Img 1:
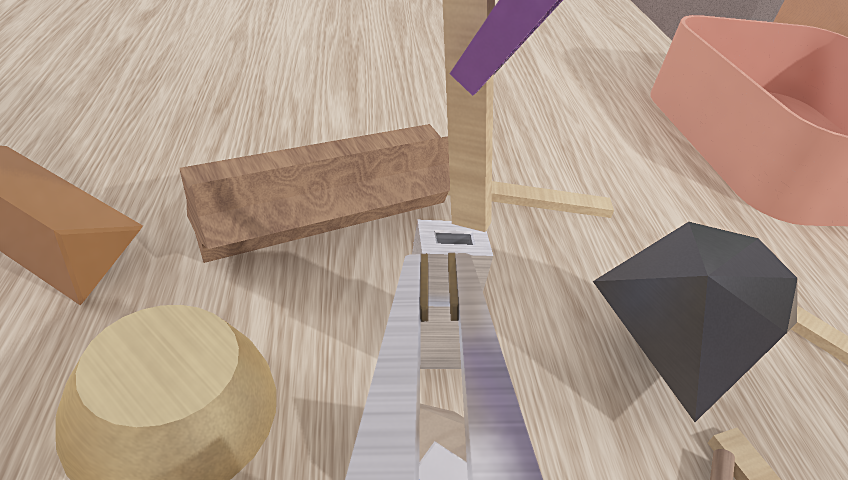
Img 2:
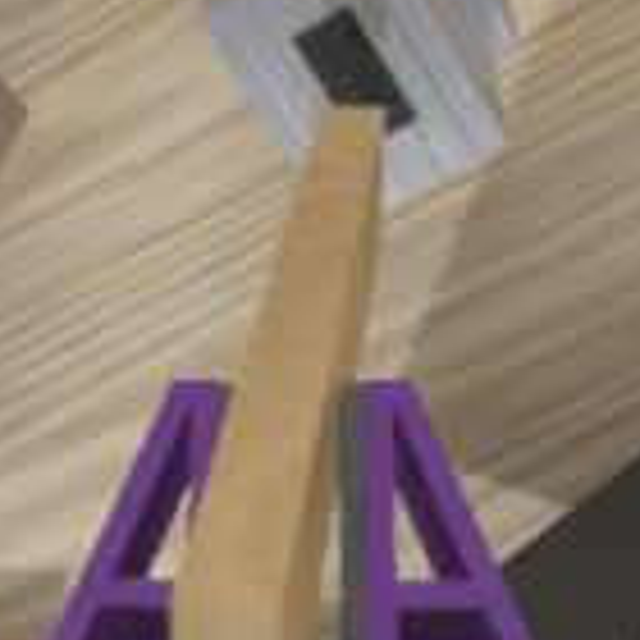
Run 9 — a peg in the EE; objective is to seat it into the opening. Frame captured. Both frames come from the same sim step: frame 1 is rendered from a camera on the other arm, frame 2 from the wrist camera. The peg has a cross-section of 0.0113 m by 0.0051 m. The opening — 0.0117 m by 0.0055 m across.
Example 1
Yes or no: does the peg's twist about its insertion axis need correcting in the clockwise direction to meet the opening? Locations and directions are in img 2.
No
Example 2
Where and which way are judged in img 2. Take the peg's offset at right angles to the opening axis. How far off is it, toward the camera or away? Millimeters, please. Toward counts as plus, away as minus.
-4 mm
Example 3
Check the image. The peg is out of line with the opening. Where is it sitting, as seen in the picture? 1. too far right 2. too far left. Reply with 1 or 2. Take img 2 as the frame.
2
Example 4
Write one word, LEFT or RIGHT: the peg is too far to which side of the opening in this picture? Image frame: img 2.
LEFT
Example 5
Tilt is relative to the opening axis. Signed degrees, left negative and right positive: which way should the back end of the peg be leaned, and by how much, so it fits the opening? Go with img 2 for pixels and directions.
+5°
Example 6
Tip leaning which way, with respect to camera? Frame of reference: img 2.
Away from the camera.
